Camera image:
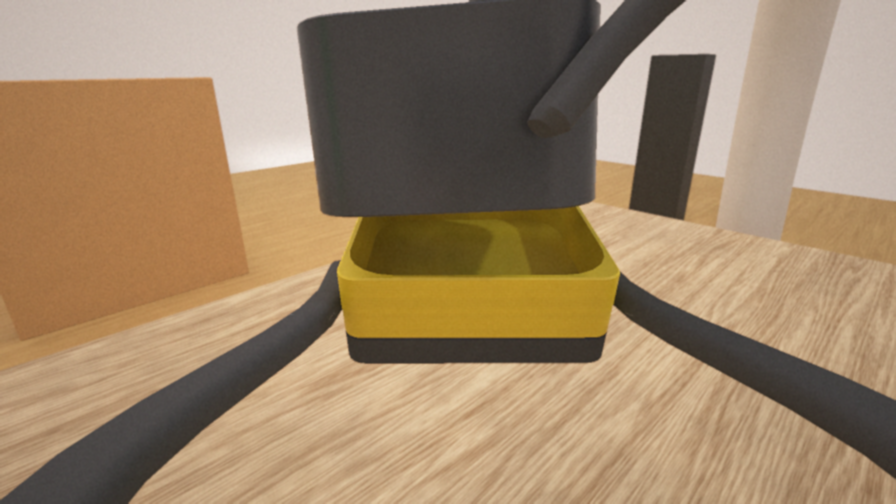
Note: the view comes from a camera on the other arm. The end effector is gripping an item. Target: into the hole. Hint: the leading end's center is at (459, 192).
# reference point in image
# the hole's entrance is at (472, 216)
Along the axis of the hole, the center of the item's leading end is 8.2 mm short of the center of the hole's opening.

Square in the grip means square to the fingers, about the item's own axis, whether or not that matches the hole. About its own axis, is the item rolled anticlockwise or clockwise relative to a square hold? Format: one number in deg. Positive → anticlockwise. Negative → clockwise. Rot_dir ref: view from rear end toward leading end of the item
-31
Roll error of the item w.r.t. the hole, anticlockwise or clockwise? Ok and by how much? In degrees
4° clockwise
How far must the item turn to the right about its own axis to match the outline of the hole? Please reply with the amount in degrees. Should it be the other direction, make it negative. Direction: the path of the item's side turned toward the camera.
+4
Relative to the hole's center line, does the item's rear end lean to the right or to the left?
Left
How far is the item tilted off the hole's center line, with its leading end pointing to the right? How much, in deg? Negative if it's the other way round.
+4
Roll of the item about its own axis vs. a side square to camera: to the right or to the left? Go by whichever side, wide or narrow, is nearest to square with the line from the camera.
Left
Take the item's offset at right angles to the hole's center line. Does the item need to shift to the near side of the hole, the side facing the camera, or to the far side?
far
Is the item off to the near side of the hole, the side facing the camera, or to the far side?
near
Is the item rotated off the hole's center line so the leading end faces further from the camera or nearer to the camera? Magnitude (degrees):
14° nearer
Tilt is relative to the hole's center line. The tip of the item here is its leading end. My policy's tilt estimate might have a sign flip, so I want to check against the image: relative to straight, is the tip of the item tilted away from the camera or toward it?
The tip is tilted toward the camera.
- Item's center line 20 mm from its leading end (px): (455, 108)
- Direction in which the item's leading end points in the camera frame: [0.06, 0.96, 0.26]
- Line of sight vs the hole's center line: 65°
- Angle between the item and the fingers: 47°
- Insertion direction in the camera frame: [0.00, 0.87, 0.49]
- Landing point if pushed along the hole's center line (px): (459, 222)
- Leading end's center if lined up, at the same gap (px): (473, 187)
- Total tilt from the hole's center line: 14°
